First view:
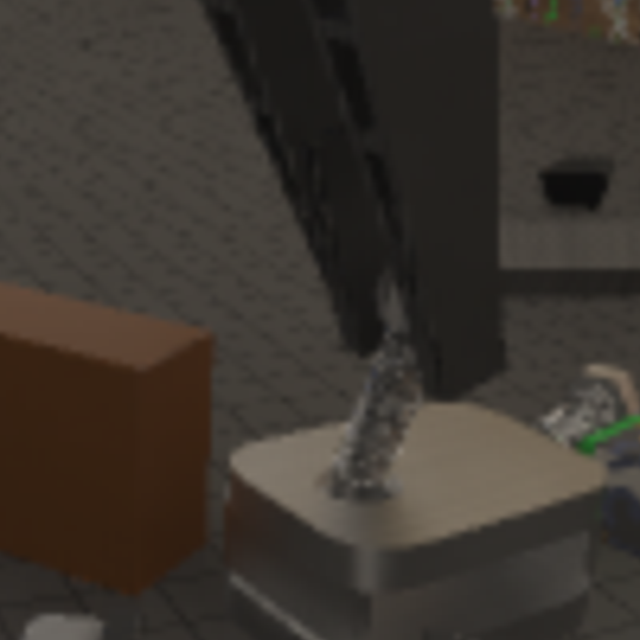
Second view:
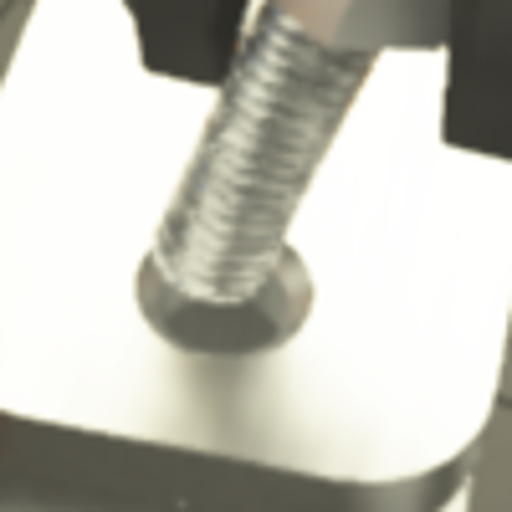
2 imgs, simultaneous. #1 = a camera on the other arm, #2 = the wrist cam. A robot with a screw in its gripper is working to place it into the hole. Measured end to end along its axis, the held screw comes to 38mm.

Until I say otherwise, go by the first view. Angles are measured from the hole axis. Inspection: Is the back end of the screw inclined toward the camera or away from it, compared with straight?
The back end is inclined 7° toward the camera.
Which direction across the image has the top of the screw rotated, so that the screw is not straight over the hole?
Right
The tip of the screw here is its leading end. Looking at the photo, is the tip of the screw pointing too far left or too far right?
It's pointing too far left.
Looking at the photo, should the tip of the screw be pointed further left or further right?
It should be pointed further right.
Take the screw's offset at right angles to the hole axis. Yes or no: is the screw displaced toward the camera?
No
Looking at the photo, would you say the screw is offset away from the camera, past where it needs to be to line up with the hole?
Yes
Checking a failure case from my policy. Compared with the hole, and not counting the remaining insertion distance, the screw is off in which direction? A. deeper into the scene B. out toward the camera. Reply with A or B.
A
